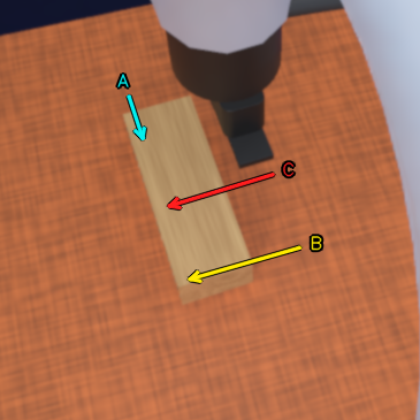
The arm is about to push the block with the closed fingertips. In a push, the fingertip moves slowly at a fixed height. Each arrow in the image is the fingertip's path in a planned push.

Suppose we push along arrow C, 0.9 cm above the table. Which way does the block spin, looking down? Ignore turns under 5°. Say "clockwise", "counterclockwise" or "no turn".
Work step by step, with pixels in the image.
The push goes from [273, 174] to [169, 205].
In the image, it goes mostly left.
The center of mass is at [186, 196]. Projected to the push's height, it's at [187, 200].
The push's line passes through the center of mass.
Pushing left, through the center of mass, slides it with almost no turn.
Answer: no turn
